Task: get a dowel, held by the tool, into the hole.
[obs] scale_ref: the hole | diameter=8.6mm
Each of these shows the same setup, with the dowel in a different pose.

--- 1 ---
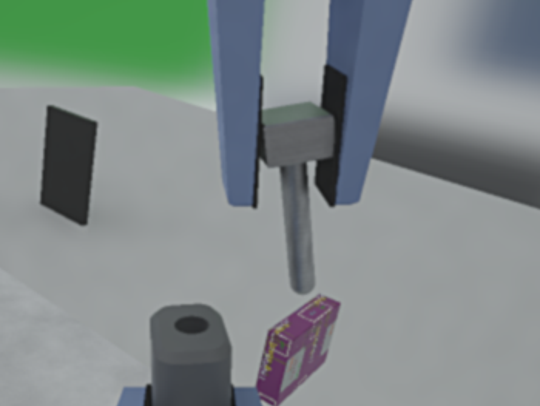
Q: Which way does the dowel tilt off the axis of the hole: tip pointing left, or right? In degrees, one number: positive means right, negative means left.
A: 8
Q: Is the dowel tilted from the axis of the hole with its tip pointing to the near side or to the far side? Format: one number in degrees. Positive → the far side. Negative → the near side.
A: 4
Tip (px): (303, 293)
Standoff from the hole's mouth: 0 mm

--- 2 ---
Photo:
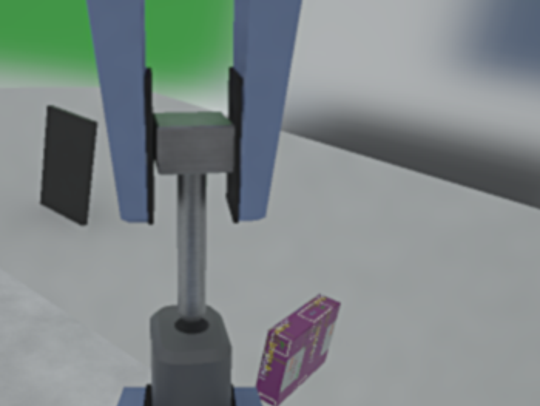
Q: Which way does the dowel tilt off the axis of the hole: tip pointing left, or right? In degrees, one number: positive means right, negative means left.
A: 0
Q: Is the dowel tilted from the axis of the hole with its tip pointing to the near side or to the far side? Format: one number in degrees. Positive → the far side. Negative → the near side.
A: 0
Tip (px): (191, 320)
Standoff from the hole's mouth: 1 mm

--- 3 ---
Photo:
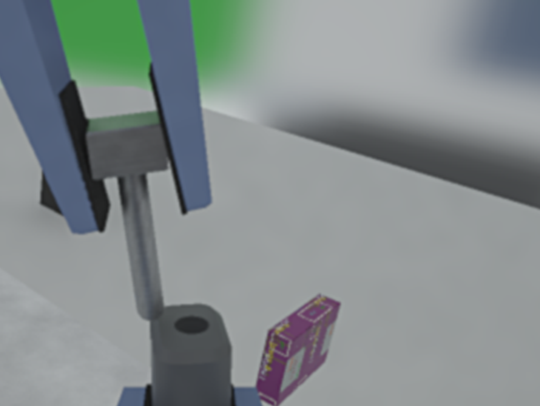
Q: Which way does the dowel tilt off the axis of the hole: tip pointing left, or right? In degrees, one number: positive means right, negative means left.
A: 6
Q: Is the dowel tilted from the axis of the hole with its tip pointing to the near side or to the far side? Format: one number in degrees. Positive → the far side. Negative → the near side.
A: 0
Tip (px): (152, 318)
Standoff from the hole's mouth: 1 mm

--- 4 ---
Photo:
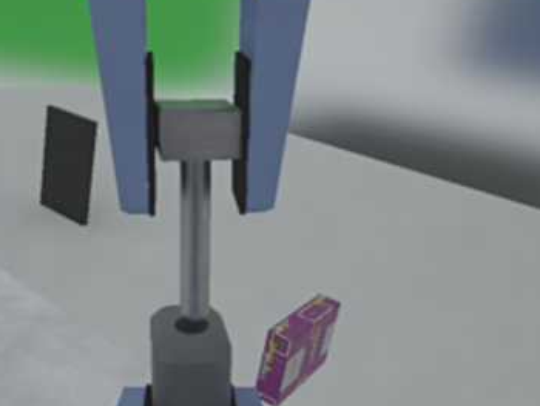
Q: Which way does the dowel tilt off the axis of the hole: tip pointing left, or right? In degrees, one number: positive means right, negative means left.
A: 0
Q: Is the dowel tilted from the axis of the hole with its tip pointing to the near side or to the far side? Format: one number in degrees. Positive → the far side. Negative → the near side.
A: -2
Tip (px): (194, 319)
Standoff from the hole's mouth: 5 mm

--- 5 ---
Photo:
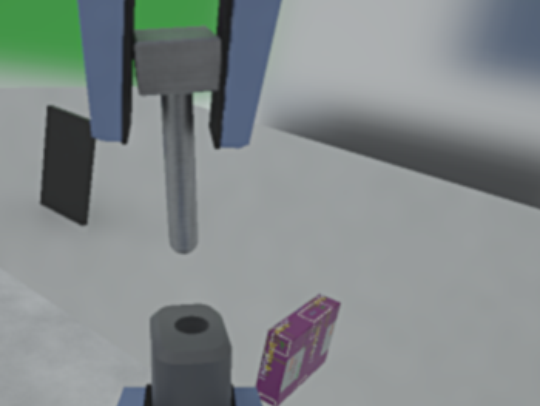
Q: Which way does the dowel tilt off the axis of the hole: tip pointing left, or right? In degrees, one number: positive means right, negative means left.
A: 2
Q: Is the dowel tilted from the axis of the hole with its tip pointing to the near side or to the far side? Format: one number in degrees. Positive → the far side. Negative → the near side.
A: 5
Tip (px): (184, 252)
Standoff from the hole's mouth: 19 mm
